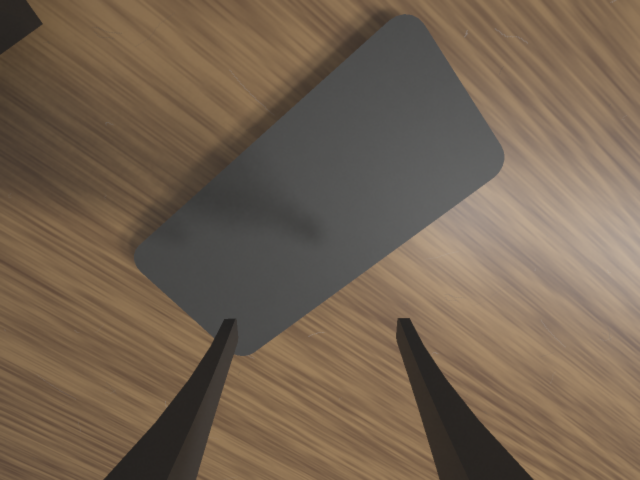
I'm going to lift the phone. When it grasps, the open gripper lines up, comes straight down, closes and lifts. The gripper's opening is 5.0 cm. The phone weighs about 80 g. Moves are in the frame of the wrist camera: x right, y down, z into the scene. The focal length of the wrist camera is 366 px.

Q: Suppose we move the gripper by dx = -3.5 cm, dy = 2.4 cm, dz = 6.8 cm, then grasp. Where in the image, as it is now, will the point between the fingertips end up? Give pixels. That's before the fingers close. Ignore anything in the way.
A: [247, 343]

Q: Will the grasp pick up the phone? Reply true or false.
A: false

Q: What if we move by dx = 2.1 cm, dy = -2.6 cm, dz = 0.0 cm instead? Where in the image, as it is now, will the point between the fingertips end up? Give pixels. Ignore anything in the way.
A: [384, 244]

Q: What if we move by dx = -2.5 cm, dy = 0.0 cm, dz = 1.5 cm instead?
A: [247, 317]
